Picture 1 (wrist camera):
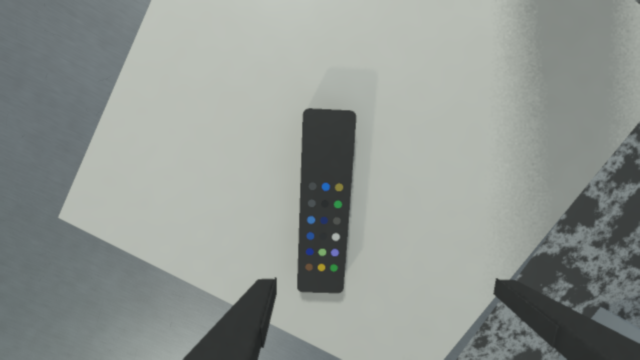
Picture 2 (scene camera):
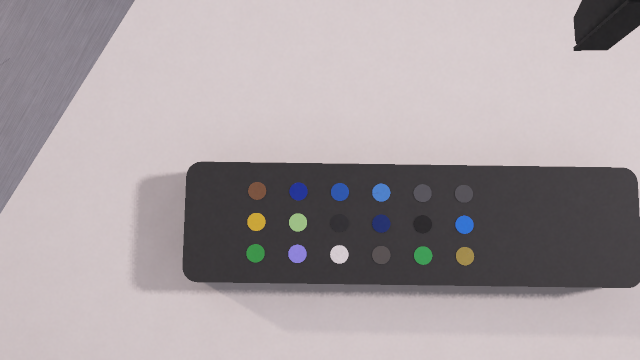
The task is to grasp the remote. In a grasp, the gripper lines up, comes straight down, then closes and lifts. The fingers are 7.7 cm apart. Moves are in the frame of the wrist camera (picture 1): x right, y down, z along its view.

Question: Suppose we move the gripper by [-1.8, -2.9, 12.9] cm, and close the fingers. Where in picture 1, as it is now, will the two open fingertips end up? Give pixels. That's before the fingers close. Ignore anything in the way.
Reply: [282, 188] and [369, 189]

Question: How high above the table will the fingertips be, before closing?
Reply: 2.2 cm

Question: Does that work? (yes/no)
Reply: no

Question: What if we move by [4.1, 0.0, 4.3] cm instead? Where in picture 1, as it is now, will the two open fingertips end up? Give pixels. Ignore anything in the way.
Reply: [368, 249] and [511, 250]

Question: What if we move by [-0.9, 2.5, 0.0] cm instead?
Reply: [250, 355] and [467, 354]
